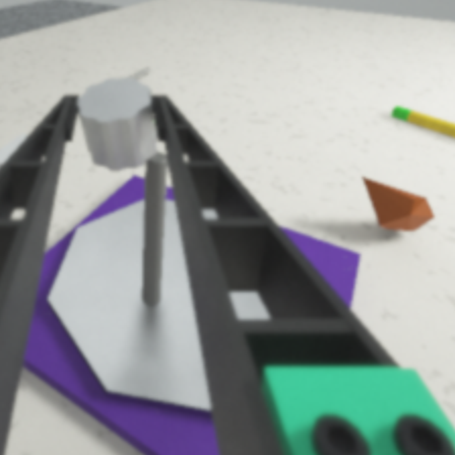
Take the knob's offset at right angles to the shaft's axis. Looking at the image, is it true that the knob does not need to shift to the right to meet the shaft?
No

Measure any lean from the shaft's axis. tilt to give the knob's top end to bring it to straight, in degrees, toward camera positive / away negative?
-13°

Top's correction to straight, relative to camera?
13° away from the camera.

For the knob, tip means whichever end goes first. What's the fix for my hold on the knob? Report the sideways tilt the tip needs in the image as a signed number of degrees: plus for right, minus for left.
-8°

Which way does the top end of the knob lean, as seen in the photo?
Left

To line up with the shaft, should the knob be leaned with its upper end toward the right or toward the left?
Its upper end should be leaned toward the right.

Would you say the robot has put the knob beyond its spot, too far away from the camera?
No

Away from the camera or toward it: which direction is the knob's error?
Toward the camera.
